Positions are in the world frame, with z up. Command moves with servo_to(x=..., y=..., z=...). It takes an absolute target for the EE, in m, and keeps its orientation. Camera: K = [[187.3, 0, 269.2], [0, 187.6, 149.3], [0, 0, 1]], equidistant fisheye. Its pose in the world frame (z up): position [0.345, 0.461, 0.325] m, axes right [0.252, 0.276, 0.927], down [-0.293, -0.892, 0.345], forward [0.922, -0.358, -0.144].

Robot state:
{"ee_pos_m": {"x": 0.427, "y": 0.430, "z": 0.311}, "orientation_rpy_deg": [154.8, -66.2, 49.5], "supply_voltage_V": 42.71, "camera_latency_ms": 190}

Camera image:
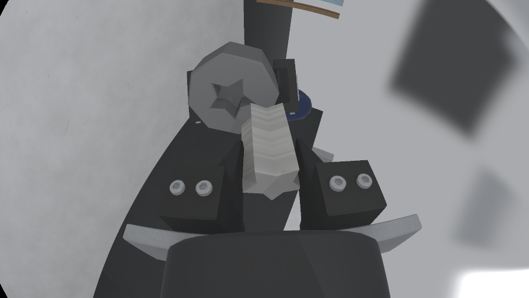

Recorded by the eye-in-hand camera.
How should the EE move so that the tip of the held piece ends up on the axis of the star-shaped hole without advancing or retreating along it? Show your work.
Now at {"x": 0.427, "y": 0.430, "z": 0.311}
Move by {"x": -0.009, "y": 0.000, "z": -0.019}
x: 0.427 - 0.009 = 0.418
y: 0.430 + 0.000 = 0.430
z: 0.311 - 0.019 = 0.292
Answer: servo_to(x=0.418, y=0.430, z=0.292)
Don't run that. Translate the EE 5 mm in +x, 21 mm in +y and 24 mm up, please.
servo_to(x=0.432, y=0.451, z=0.335)
